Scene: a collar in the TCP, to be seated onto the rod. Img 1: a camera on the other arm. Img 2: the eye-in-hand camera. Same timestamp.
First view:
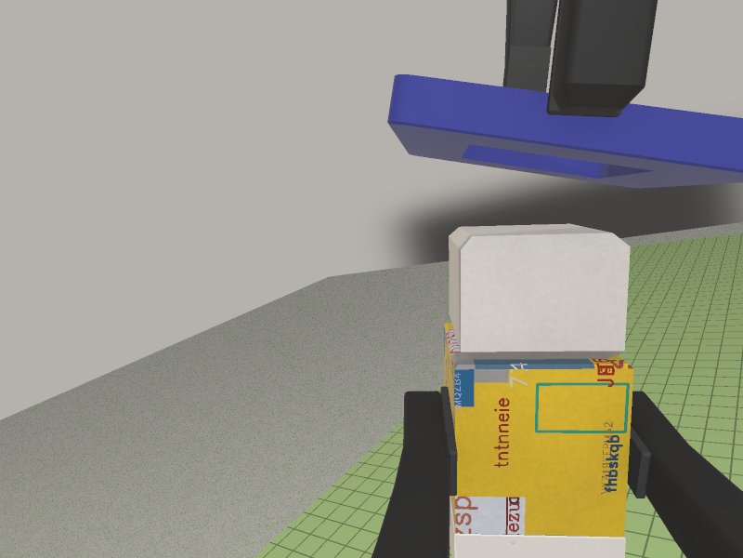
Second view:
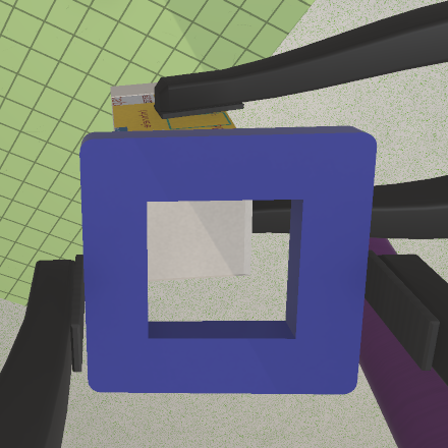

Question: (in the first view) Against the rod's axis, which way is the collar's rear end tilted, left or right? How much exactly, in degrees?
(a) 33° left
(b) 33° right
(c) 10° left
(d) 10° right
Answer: d

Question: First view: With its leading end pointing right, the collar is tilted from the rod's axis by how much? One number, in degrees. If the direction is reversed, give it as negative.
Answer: -10

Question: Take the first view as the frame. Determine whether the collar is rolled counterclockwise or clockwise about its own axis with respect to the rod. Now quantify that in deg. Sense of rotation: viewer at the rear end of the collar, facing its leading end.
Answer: Clockwise, 3°

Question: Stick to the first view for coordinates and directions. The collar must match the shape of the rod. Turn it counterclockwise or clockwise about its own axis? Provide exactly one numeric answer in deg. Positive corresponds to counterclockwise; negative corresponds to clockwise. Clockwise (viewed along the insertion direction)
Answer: +3

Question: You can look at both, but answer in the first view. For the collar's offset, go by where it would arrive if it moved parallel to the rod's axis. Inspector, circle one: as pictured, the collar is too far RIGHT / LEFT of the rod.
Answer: Right

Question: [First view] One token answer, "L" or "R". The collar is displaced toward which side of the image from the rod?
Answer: R

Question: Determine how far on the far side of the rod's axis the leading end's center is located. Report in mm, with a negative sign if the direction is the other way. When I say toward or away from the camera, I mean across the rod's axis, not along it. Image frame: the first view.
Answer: -2.4

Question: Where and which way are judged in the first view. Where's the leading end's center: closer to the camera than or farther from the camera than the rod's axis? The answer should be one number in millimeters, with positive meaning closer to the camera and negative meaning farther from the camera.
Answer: +2.4

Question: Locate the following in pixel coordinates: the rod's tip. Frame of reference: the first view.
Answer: (526, 229)

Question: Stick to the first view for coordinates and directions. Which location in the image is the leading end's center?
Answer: (542, 163)

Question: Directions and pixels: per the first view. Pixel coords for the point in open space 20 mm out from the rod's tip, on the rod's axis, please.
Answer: (528, 112)

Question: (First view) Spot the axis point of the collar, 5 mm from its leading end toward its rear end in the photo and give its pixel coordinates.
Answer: (548, 133)

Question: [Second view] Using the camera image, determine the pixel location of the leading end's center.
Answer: (216, 257)

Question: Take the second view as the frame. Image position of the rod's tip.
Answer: (191, 233)

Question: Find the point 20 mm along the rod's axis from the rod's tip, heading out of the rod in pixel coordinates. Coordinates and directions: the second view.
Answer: (209, 296)

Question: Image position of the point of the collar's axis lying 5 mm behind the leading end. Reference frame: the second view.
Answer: (221, 269)

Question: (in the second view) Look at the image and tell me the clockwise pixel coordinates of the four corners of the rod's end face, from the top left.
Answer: (135, 191), (245, 183), (243, 273), (141, 280)

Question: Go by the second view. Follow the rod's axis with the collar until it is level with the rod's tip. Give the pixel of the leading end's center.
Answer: (205, 225)

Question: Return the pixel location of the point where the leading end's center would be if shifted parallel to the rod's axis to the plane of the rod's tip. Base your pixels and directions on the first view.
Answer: (540, 230)

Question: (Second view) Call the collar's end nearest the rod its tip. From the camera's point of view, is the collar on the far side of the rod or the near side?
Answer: The near side
